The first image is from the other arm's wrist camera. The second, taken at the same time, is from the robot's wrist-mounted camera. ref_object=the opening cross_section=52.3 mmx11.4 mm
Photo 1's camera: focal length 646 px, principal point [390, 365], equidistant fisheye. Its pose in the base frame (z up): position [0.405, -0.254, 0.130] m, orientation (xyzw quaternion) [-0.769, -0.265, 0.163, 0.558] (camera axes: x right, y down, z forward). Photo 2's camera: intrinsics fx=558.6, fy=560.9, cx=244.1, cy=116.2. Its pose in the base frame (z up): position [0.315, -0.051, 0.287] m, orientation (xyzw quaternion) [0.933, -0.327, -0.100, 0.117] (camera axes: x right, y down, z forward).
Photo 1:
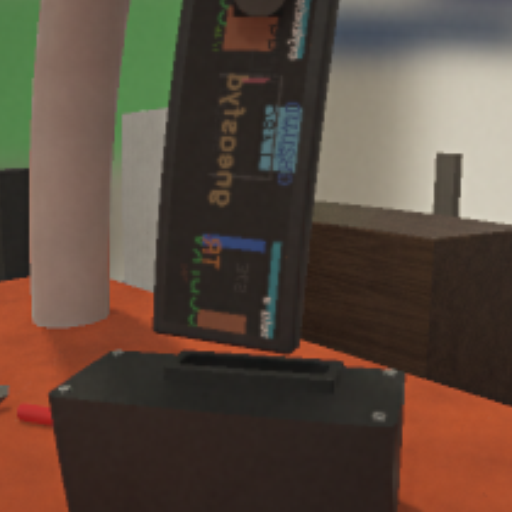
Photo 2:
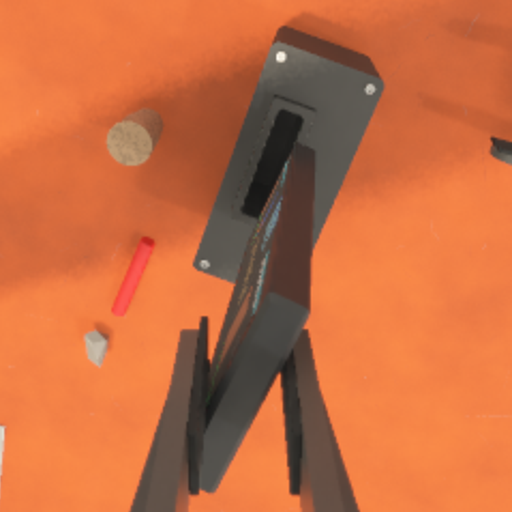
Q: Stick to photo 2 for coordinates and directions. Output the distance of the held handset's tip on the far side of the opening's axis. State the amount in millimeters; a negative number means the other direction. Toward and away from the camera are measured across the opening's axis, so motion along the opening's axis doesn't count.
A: 9.1

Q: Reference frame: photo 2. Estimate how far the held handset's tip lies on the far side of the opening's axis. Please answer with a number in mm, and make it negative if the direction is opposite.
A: 9.1

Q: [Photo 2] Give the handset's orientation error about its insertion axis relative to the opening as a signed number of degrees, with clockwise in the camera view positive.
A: 4.3°

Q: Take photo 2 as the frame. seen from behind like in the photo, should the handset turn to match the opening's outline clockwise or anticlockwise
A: anticlockwise

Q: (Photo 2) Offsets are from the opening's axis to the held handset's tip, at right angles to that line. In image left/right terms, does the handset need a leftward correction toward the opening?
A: Yes

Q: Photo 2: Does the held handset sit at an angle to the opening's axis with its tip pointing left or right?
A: Right

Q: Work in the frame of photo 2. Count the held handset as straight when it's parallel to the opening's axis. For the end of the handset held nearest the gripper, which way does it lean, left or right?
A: left

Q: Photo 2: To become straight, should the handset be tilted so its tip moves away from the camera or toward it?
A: It should be tilted so its tip moves toward the camera.

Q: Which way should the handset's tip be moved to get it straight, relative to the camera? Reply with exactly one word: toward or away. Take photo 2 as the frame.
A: toward

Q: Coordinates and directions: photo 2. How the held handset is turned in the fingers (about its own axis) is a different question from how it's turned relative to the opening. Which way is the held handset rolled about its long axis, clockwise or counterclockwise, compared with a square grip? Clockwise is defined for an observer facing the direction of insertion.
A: Clockwise
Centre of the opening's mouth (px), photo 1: [253, 363]
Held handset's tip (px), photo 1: [224, 341]
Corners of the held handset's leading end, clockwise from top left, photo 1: [156, 333], [165, 329], [295, 350], [289, 355]
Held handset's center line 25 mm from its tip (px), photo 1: [229, 266]
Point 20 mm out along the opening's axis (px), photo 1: [252, 306]
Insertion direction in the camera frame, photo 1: [-0.04, 0.94, 0.32]
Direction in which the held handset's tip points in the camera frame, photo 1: [-0.12, 0.95, 0.28]
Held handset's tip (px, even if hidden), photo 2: [281, 197]
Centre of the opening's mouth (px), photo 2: [271, 166]
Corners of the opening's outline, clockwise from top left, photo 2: [279, 108], [304, 117], [263, 221], [239, 212]
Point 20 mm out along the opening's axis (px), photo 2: [268, 185]
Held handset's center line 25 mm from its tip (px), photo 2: [276, 219]
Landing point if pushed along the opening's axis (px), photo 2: [282, 187]
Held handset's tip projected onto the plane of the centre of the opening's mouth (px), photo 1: [225, 369]

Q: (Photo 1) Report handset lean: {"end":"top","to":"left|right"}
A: {"end":"top","to":"right"}
